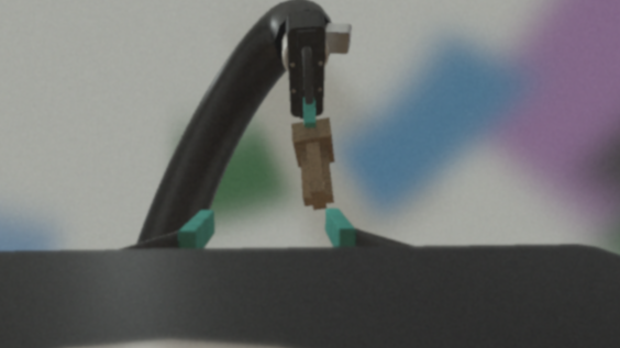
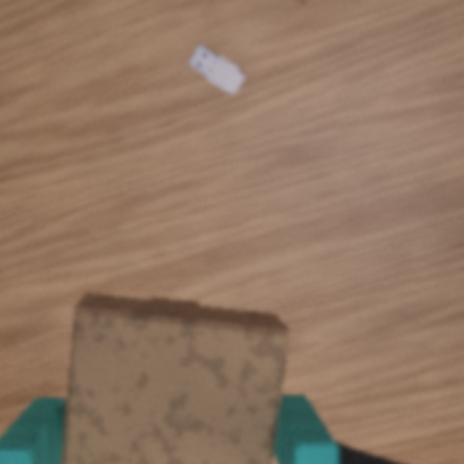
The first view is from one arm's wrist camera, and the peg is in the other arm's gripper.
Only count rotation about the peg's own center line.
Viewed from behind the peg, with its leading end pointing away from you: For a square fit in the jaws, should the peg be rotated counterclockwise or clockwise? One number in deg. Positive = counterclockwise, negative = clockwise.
7
